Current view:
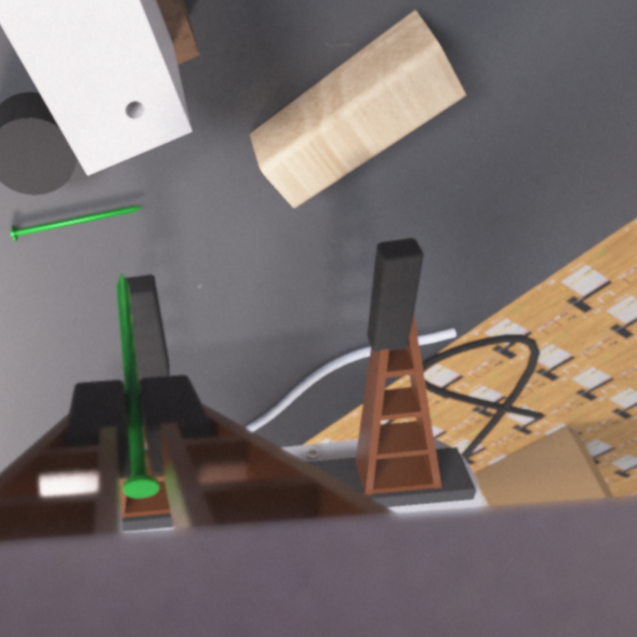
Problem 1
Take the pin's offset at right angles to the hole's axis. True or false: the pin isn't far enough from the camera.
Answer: False
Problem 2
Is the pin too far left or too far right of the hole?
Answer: left
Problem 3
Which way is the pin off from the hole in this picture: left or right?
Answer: left
